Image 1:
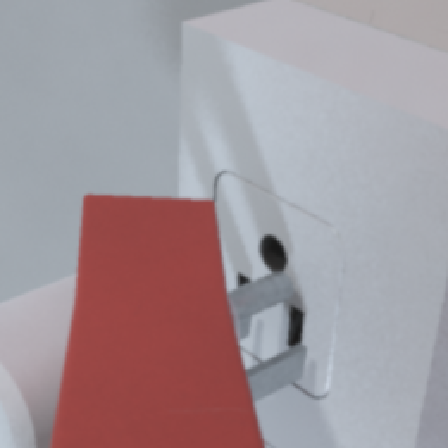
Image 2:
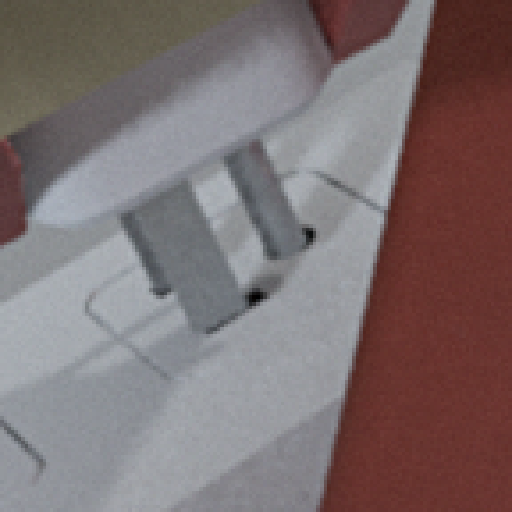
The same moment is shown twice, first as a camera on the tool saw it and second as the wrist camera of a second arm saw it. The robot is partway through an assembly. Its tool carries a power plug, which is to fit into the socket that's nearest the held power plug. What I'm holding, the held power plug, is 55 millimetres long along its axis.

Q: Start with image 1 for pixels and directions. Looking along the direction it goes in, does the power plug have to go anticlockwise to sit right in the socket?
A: Yes
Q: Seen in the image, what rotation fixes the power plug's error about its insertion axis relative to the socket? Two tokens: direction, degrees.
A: anticlockwise 5
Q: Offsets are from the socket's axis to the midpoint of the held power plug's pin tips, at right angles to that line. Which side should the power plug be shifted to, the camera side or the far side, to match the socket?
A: The far side, 2.1 mm.
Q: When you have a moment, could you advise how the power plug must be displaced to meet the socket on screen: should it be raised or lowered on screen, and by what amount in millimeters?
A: Raised, 4.8 mm
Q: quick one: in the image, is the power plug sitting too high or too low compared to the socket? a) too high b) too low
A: b
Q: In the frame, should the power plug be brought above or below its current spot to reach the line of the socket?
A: Above
